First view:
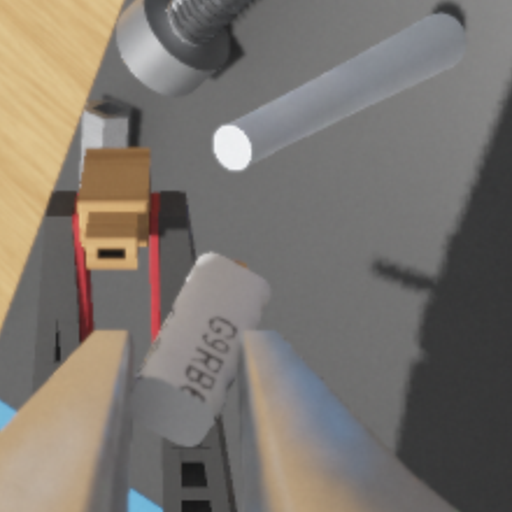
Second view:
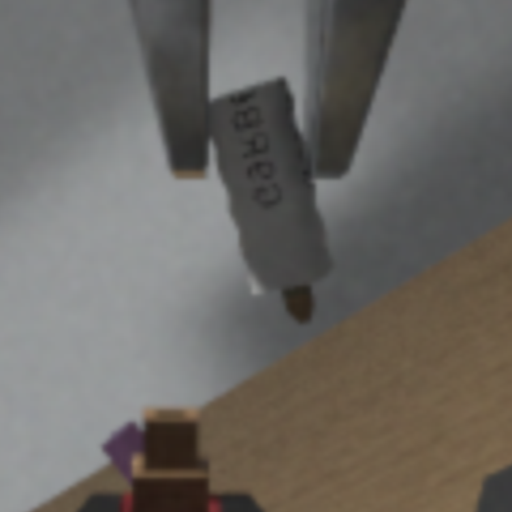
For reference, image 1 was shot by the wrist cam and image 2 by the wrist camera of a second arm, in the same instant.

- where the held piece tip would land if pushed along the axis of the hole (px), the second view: x=300, y=399
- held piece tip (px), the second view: x=304, y=322
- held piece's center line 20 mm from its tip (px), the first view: x=196, y=355
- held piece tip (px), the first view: x=240, y=262
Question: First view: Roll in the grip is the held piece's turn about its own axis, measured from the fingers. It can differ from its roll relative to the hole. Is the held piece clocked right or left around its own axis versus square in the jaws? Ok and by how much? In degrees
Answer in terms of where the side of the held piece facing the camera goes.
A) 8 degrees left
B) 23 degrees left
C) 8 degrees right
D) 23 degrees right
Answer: D
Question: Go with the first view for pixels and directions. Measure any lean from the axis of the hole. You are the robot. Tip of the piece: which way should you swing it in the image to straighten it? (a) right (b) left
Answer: b
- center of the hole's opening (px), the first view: x=111, y=253
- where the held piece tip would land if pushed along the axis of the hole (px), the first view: x=237, y=218
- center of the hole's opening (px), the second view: x=170, y=414
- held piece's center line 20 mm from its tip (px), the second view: x=265, y=175
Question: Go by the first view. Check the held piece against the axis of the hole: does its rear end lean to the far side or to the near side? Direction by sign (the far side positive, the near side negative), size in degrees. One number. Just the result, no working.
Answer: 0
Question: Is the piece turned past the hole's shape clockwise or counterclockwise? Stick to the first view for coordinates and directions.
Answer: clockwise
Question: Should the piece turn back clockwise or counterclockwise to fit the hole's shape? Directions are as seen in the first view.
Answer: counterclockwise
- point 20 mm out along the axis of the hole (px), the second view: x=170, y=263
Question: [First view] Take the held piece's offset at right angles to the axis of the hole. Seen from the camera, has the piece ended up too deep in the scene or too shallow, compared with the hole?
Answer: Too shallow
